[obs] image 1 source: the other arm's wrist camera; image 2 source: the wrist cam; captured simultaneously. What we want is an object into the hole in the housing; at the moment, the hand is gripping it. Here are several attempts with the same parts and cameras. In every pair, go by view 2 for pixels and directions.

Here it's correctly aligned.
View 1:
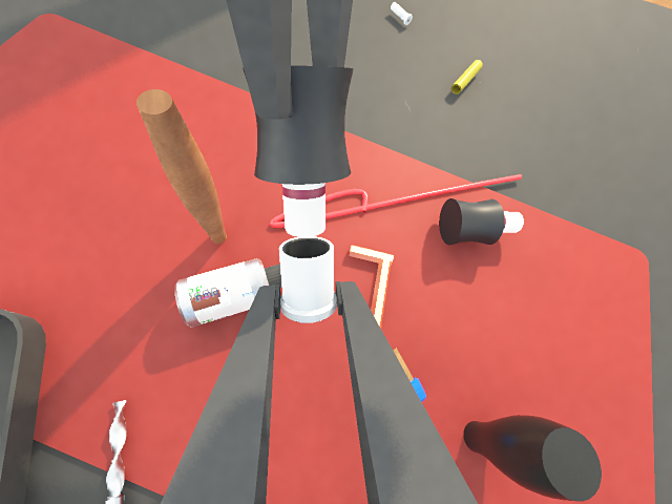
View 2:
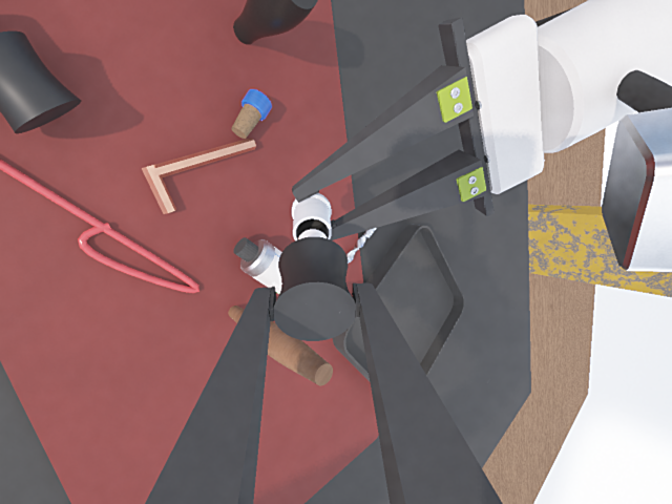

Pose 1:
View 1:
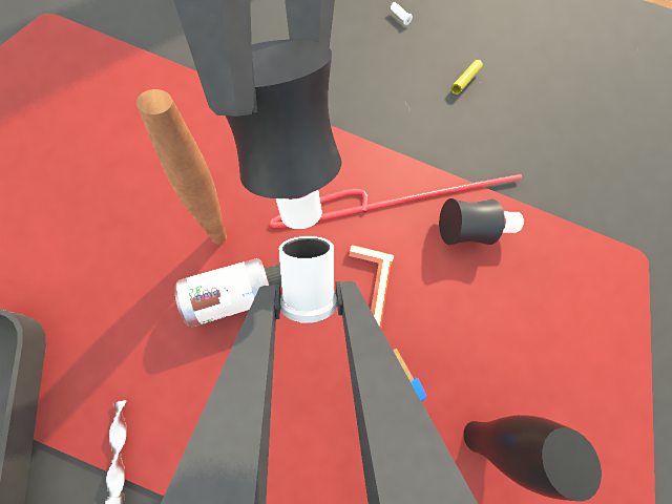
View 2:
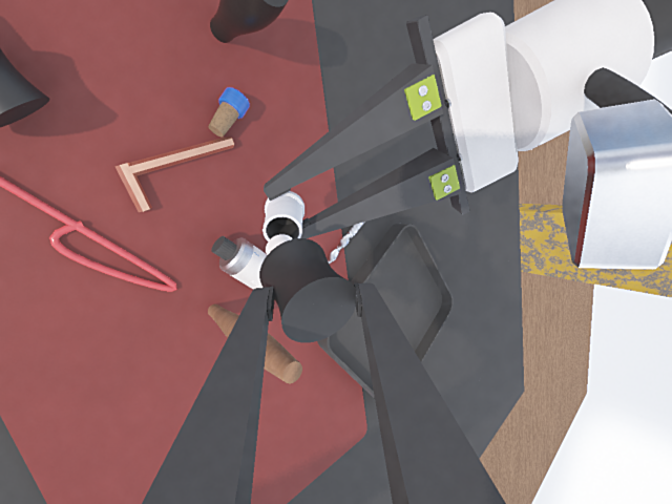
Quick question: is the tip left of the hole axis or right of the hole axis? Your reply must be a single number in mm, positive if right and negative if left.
-0.7

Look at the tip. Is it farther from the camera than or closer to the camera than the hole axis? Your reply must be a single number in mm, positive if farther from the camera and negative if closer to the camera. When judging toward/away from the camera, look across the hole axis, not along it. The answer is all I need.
2.0
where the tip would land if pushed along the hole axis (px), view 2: (281, 234)
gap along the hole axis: 13.0 mm
